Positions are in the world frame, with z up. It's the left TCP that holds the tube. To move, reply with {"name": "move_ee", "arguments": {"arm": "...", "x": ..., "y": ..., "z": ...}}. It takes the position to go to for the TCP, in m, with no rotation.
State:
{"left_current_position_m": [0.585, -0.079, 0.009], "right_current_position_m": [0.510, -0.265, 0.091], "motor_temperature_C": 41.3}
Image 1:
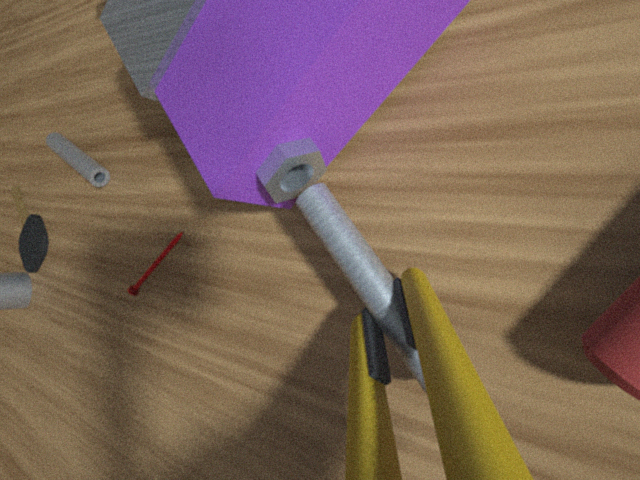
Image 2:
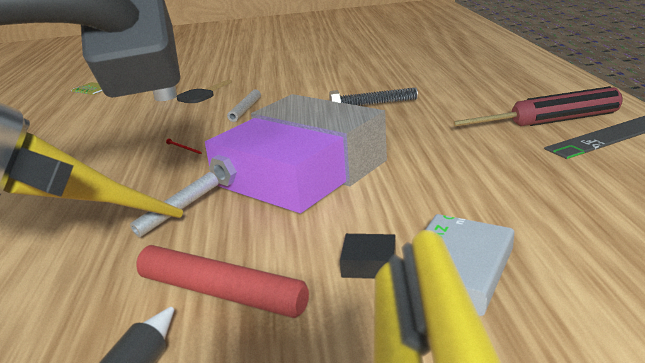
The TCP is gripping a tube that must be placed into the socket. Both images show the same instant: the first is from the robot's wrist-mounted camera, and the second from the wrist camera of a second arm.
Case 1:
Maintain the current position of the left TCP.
{"name": "move_ee", "arguments": {"arm": "left", "x": 0.585, "y": -0.079, "z": 0.009}}
